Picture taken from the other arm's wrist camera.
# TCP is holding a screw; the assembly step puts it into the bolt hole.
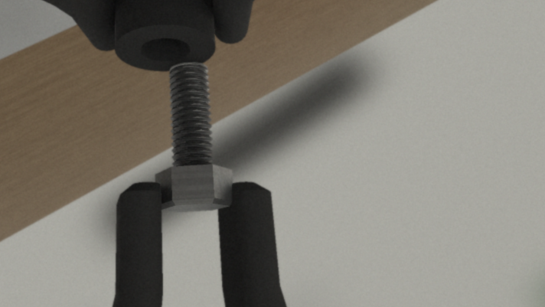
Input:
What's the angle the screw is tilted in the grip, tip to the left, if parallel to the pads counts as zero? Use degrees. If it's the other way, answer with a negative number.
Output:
0.8
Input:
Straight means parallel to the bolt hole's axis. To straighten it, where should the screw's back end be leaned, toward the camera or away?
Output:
It should be leaned toward the camera.
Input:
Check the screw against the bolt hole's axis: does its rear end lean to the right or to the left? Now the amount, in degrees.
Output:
right, 0.4 degrees
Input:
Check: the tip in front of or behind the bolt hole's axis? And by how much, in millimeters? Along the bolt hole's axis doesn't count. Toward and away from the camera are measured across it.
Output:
behind, 8 mm
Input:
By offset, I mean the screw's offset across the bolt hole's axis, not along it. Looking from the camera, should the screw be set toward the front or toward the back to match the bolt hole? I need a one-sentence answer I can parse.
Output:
It should be set toward the front.
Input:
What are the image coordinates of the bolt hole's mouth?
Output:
(165,50)
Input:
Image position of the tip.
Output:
(188,68)
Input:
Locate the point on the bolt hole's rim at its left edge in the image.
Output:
(140,51)
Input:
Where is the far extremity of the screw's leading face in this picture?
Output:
(188,75)
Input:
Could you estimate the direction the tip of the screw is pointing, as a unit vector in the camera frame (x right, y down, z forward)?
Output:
[-0.05, -0.95, 0.31]
